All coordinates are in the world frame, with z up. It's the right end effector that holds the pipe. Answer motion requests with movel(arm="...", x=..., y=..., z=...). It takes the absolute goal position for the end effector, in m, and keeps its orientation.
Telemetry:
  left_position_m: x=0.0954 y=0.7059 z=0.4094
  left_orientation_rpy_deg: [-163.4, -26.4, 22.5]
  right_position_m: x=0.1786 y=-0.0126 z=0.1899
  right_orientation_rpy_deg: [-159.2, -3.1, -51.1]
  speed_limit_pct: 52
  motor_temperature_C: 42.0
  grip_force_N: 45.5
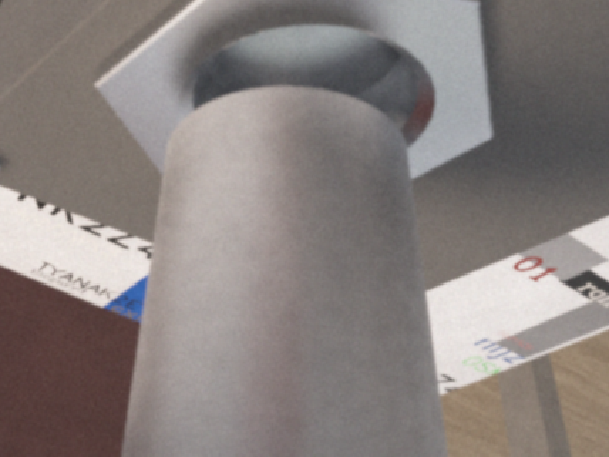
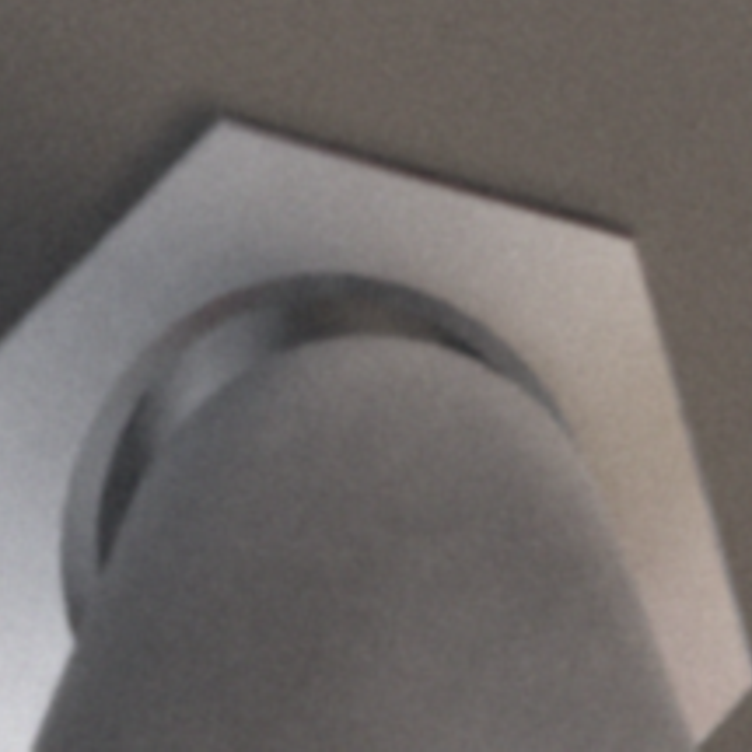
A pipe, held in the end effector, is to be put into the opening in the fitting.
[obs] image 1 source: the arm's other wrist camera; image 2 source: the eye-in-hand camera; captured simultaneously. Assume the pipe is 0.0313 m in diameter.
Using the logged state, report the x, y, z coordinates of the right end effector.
x=0.1786 y=-0.0126 z=0.1899

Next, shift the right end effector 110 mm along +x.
movel(arm="right", x=0.2886, y=-0.0126, z=0.1899)
